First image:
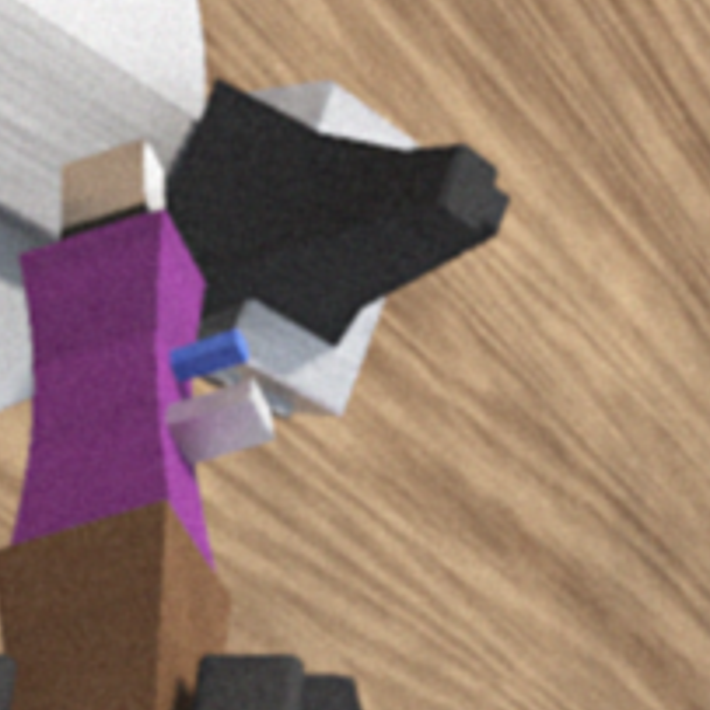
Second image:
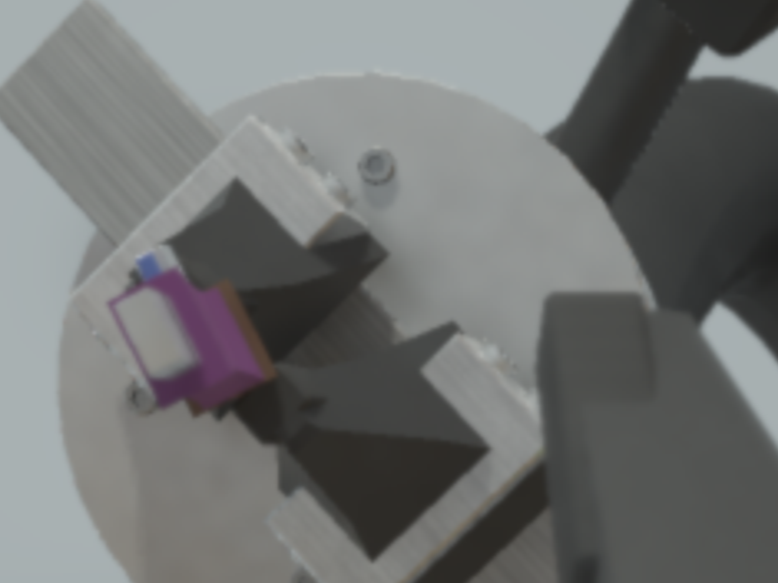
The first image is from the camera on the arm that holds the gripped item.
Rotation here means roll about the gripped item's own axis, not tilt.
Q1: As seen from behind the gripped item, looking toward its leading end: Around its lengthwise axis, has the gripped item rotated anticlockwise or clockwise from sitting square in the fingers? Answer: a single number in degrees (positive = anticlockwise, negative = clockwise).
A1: 16

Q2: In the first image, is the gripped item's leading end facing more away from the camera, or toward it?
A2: Away

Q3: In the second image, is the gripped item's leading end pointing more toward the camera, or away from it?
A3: Toward
